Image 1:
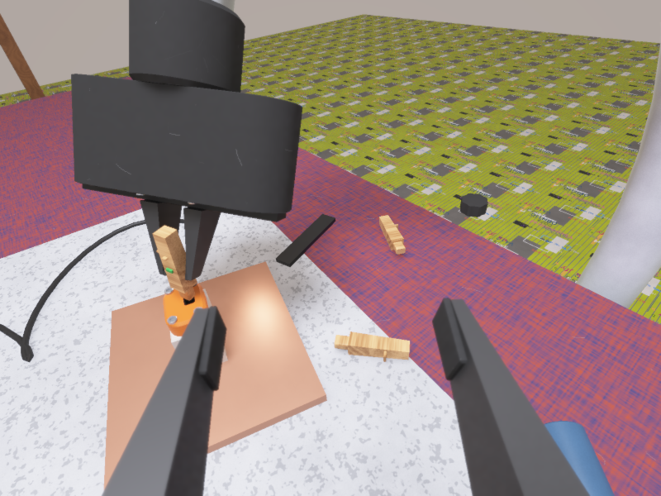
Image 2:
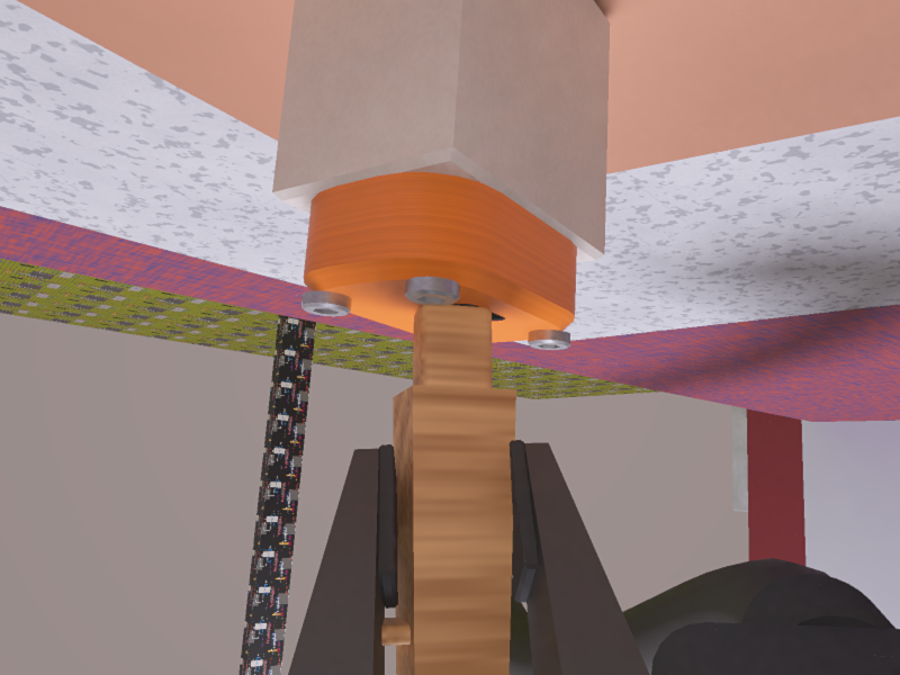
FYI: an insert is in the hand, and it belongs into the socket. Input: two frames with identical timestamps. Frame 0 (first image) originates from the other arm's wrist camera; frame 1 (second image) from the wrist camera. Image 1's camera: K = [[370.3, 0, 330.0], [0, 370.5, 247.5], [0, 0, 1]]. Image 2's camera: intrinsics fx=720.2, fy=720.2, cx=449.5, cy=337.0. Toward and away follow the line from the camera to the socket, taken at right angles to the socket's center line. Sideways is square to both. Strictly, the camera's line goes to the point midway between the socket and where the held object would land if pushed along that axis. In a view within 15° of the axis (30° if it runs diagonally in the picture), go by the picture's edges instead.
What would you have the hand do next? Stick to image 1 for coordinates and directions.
Tilt the insert's tail end 3 degrees left, pivoting on its tip. Twist it 40 degrees clockwise, as seen from its tail end. Shift the insert 3.3 mm to the near side. Then push it straight in.
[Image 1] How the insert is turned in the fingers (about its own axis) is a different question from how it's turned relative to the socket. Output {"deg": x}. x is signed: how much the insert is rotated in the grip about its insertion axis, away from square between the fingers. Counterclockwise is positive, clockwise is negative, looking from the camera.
{"deg": -13}
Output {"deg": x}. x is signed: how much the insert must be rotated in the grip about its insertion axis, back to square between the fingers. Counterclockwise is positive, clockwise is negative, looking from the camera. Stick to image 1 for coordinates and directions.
{"deg": 13}
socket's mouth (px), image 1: (188, 299)
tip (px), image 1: (188, 295)
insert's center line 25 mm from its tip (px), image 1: (178, 270)
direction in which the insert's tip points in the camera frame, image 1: [0.01, 0.77, 0.63]
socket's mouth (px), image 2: (466, 313)
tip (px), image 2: (452, 311)
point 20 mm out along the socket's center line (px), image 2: (457, 461)
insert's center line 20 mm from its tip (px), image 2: (451, 463)
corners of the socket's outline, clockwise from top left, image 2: (423, 307), (468, 303), (508, 319), (464, 323)
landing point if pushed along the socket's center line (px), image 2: (452, 308)
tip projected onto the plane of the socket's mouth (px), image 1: (188, 296)
